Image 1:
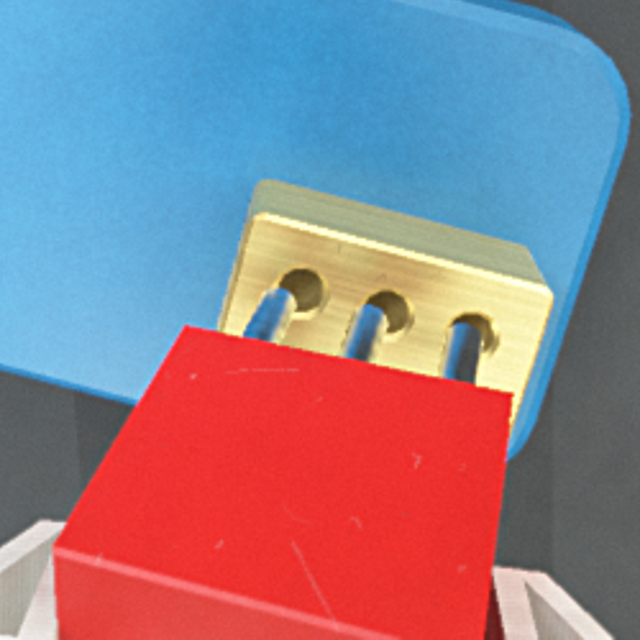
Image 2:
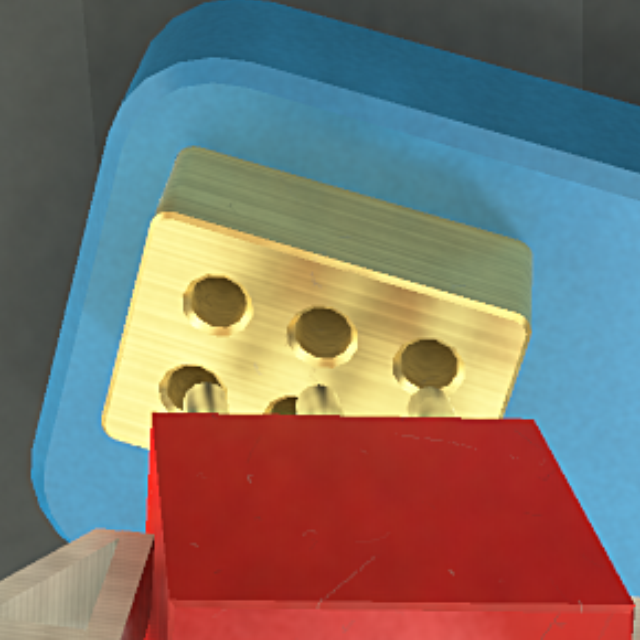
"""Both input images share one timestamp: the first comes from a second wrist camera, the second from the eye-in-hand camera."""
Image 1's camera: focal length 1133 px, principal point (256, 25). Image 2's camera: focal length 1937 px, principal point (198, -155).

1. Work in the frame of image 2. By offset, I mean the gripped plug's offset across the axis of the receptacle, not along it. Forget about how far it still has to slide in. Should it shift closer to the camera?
Yes
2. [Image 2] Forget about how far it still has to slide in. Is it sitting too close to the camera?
No
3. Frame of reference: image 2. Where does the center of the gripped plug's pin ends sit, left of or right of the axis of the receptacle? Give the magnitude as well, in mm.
right, 1.4 mm
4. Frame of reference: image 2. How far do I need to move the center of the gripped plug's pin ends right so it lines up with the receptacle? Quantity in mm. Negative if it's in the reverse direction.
-1.4
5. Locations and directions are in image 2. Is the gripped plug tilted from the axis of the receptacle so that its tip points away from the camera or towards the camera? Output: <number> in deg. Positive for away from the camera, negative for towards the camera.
12
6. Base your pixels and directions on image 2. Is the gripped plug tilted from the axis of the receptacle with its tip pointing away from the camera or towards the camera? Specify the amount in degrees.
away, 12°
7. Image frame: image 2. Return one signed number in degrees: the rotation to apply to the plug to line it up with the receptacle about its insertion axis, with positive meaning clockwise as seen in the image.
11
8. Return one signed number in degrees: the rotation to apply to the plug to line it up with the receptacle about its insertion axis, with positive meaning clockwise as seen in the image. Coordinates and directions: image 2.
11
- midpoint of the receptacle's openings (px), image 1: (374, 354)
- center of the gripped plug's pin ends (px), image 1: (366, 360)
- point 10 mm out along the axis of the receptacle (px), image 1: (380, 409)
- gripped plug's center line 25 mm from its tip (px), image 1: (292, 584)
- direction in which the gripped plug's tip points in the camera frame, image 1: [0.28, -0.33, 0.90]
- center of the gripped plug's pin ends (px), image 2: (314, 458)
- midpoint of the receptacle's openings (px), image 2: (309, 381)
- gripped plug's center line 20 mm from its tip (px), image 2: (355, 607)
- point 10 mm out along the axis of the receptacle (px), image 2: (292, 464)
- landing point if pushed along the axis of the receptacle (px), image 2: (323, 410)
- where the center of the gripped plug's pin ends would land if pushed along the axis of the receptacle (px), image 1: (363, 330)
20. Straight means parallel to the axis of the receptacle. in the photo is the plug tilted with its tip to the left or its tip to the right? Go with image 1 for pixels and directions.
right
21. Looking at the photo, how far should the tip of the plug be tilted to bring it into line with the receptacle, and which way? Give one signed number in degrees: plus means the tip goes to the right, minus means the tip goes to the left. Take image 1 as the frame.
-15°
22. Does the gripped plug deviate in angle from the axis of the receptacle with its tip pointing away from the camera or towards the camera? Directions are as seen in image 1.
towards
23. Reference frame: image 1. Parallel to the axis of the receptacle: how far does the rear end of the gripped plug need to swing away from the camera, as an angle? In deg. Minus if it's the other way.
-9
